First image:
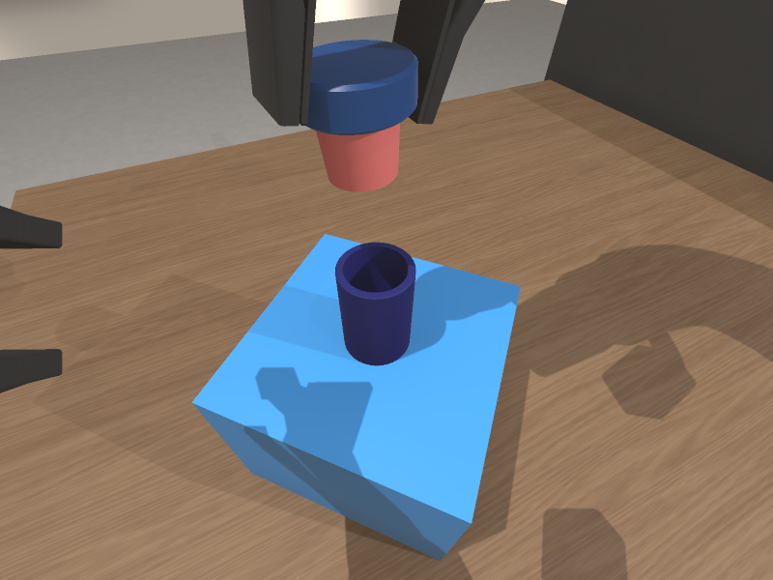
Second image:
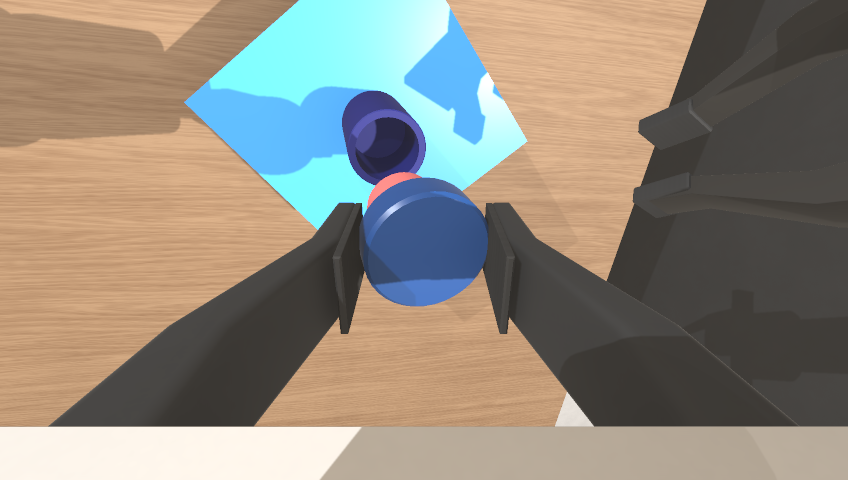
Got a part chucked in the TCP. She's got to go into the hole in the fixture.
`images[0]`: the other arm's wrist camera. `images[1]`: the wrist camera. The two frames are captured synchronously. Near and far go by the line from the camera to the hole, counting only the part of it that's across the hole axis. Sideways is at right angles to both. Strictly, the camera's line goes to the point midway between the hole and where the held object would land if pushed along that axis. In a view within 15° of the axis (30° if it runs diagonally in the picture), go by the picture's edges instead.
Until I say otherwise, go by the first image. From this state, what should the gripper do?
Tilt the part's rear end 3° right, pivoting on its leading end. Shift the part 3 mm right and 7 mm closer to the camera. Then slide it straight in.
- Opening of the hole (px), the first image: [375, 268]
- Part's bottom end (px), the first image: [362, 171]
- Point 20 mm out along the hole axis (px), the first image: [374, 225]
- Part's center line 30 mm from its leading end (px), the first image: [351, 66]
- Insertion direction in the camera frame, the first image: [-0.01, 0.67, 0.74]
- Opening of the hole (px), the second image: [387, 149]
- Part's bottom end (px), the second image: [402, 205]
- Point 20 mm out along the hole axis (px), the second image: [395, 166]
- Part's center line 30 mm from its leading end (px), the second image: [428, 251]
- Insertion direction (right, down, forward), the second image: [-0.22, -0.46, 0.86]
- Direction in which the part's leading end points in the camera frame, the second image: [-0.27, -0.47, 0.84]
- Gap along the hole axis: 36 mm
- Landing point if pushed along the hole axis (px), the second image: [386, 170]
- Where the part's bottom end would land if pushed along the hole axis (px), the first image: [366, 255]
